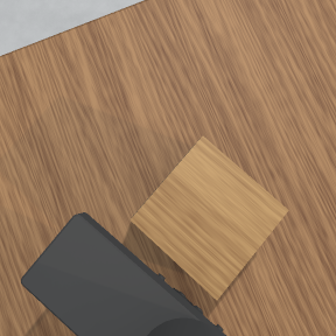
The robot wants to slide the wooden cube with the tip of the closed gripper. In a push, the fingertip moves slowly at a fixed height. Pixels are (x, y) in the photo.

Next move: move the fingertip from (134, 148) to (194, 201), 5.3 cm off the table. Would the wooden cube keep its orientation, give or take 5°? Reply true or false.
true
